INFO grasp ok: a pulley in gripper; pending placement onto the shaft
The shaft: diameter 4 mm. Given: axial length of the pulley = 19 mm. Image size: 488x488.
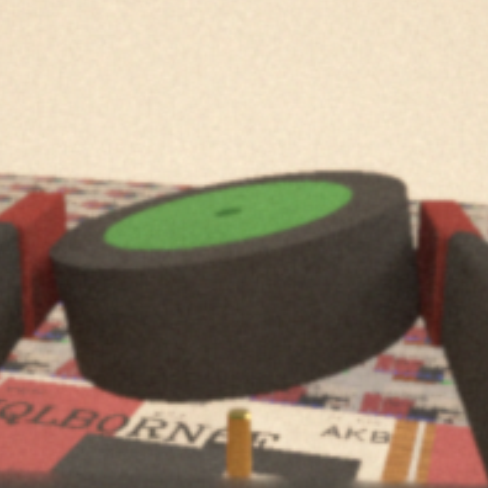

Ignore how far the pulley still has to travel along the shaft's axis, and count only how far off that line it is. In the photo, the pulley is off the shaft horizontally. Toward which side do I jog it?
The left side
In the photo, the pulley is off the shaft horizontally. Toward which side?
The right side
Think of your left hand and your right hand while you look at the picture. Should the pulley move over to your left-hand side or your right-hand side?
It should move over to the left-hand side.
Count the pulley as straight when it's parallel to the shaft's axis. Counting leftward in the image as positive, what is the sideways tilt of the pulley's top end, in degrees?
10°
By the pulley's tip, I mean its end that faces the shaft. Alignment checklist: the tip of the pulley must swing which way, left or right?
left
